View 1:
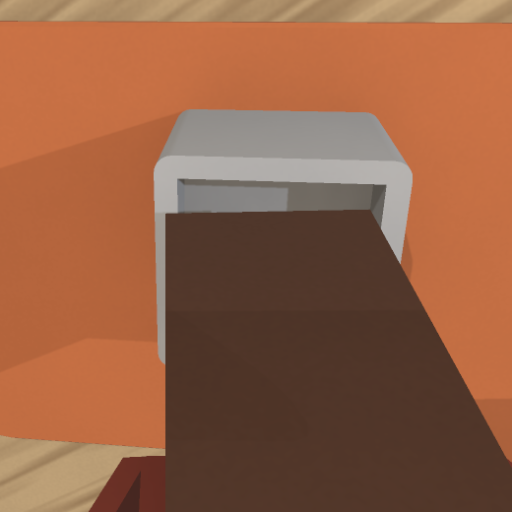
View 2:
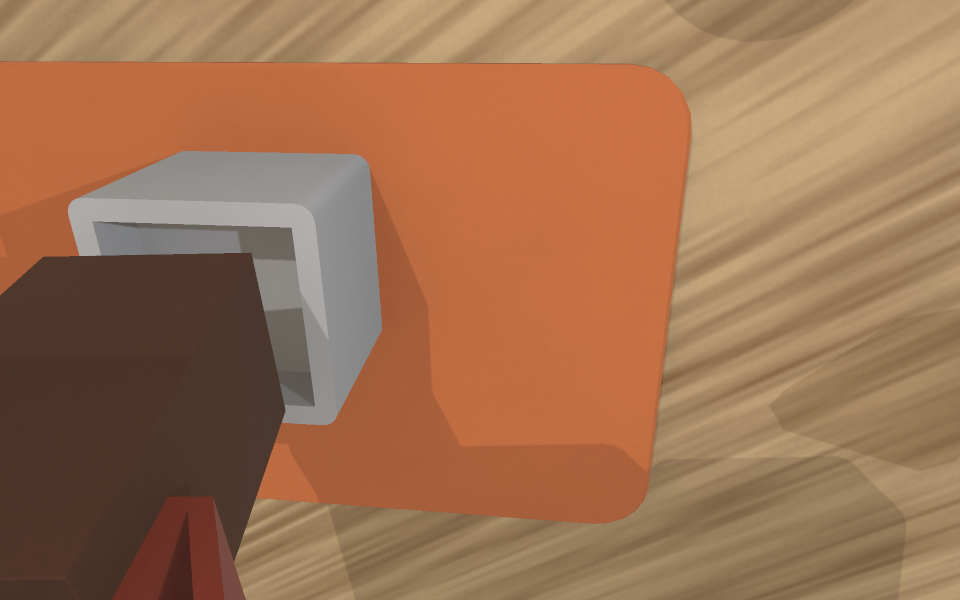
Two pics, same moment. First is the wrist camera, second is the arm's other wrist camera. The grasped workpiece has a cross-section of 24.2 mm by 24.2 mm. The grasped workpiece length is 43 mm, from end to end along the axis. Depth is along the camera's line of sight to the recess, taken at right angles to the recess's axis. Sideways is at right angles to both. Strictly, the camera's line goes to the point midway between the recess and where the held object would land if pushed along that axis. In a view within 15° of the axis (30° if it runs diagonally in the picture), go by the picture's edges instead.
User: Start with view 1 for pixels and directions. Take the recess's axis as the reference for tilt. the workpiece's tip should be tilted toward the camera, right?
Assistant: no

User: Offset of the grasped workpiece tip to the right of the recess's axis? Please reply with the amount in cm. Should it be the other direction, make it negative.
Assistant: -0.2

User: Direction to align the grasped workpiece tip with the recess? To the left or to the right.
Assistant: Right

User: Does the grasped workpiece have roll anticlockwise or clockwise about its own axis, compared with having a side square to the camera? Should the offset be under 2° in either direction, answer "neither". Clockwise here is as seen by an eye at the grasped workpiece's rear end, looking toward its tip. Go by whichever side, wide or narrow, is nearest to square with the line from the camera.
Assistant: Clockwise

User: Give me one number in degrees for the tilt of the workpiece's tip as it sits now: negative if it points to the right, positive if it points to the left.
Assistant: +7°

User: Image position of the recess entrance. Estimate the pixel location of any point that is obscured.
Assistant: [274, 274]

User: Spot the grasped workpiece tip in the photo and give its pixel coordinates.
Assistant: [262, 294]

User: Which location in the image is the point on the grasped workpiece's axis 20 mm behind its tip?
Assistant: [286, 408]

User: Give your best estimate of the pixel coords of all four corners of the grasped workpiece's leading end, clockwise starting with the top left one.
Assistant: [165, 212], [369, 208], [345, 364], [169, 367]

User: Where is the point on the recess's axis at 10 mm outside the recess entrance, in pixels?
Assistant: [276, 311]

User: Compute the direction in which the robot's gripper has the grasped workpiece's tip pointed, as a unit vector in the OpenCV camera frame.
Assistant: [-0.01, -0.53, 0.85]

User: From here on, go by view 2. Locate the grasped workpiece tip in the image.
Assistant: [173, 338]

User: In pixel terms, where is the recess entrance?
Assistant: [208, 318]

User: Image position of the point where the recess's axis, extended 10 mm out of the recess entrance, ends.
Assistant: [169, 355]

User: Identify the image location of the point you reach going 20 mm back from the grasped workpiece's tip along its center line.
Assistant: [100, 454]

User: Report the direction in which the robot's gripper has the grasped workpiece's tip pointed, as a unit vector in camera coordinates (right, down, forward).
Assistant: [-0.01, -0.53, 0.85]

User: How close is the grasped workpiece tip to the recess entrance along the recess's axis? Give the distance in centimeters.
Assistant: 0.6 cm

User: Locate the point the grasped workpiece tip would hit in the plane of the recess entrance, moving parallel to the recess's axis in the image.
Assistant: [196, 317]

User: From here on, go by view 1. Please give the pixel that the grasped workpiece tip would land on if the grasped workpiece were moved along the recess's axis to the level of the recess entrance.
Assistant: [262, 273]

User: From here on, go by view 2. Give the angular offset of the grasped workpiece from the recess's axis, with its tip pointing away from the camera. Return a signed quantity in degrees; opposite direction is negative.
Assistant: 1
